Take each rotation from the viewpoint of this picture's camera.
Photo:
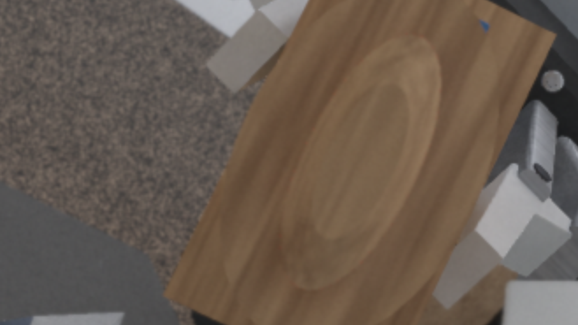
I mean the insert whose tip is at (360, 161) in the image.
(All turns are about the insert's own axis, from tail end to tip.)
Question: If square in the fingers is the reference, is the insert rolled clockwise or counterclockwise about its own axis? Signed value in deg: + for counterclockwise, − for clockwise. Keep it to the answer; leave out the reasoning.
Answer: +20
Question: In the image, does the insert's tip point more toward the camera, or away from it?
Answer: Toward
